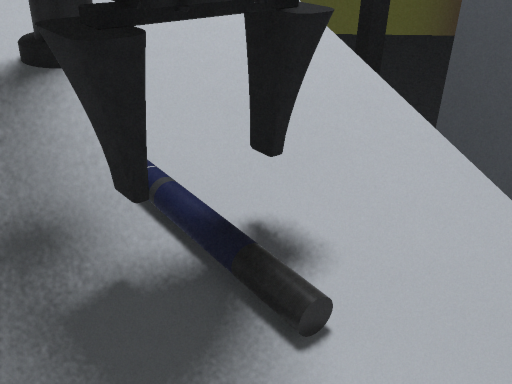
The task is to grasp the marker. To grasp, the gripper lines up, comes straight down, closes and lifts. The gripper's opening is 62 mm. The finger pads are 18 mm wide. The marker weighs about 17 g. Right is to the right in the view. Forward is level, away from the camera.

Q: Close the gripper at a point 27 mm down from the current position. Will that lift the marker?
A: Yes.
